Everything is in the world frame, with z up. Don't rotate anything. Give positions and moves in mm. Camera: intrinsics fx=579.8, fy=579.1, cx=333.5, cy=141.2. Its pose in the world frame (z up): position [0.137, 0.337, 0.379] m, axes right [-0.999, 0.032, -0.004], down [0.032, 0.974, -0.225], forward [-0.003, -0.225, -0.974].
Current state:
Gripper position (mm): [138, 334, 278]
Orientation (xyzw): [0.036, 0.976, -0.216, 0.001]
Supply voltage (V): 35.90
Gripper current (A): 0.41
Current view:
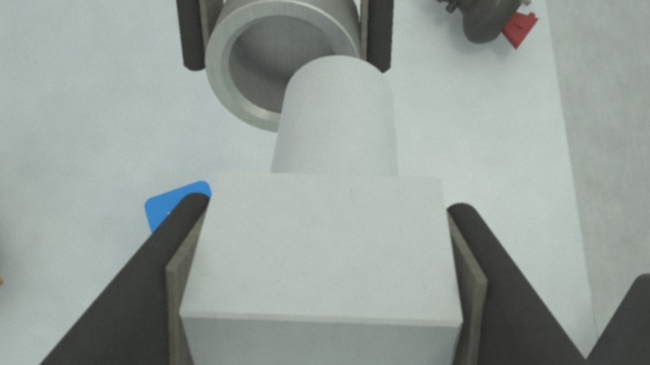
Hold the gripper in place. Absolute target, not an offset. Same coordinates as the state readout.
[138, 334, 278]
